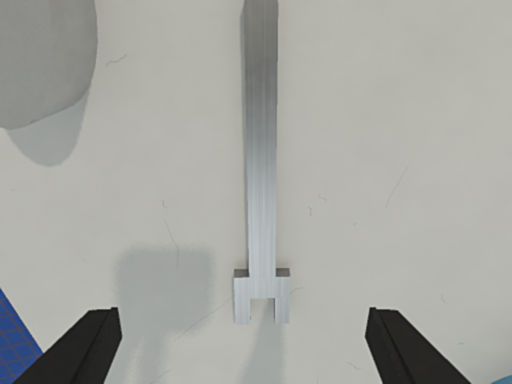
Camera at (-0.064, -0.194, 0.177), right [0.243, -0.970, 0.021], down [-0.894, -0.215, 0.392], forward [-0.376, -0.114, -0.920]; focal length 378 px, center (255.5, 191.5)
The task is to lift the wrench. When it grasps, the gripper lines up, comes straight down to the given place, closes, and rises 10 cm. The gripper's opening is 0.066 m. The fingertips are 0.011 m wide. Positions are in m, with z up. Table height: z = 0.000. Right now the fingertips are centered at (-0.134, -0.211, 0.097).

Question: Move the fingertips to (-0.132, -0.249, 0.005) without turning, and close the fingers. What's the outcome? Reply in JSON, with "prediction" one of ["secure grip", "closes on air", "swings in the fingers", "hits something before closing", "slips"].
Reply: {"prediction": "hits something before closing"}

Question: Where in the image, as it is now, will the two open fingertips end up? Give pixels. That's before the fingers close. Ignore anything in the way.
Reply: (254, 200) and (385, 201)

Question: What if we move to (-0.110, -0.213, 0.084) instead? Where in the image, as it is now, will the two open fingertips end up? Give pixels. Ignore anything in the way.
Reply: (154, 220) and (391, 222)

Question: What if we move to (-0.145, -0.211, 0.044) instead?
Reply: (158, 248) and (320, 248)
